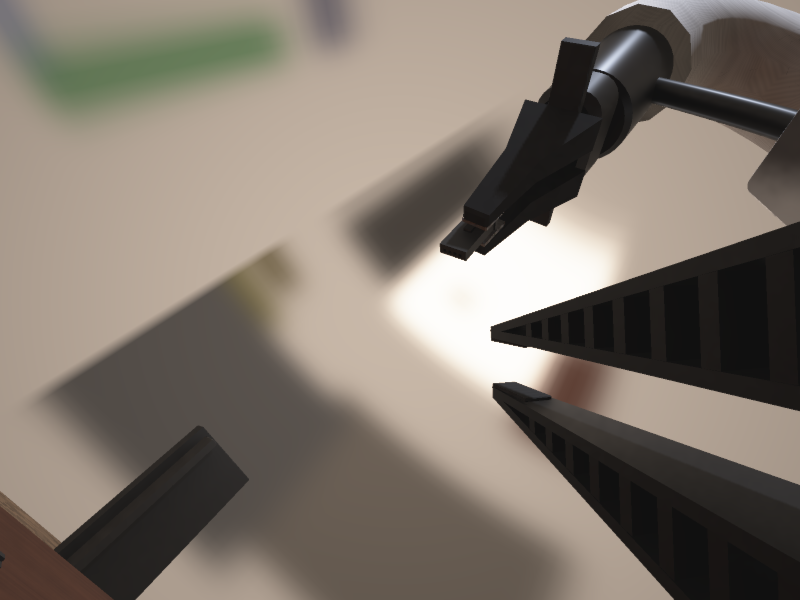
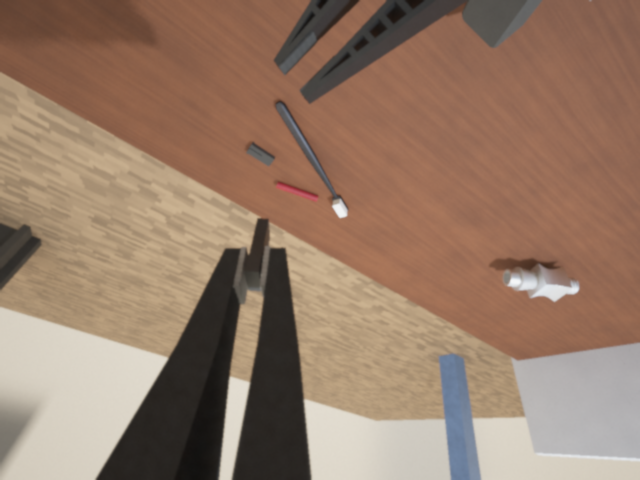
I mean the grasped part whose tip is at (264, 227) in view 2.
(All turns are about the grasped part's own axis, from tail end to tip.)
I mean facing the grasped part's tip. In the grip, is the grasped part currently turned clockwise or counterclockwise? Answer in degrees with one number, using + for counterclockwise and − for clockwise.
5

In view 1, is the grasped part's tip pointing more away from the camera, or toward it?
toward

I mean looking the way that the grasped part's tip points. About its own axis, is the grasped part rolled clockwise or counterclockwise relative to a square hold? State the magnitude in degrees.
clockwise, 5°

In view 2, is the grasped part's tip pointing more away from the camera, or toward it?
away

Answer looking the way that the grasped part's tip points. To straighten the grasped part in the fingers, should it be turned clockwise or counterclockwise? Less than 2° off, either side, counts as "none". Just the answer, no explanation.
counterclockwise
